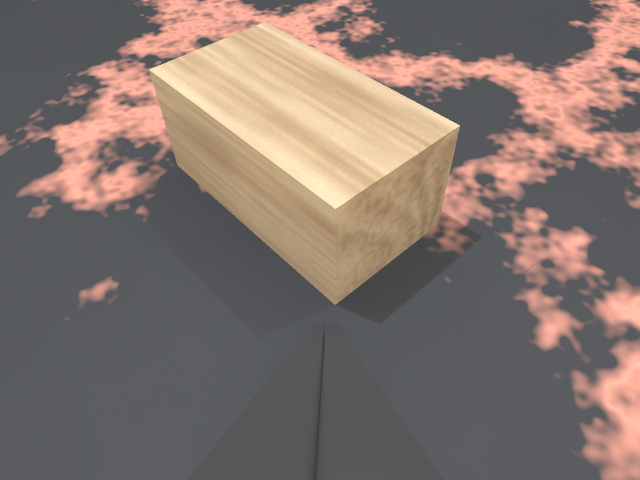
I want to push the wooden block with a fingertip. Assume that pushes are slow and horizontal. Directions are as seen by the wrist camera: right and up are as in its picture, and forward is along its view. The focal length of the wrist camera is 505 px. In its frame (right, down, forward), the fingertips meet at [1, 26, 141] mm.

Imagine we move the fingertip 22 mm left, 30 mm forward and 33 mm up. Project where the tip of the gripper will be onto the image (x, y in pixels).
[258, 218]

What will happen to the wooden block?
It slides along with almost no turn.
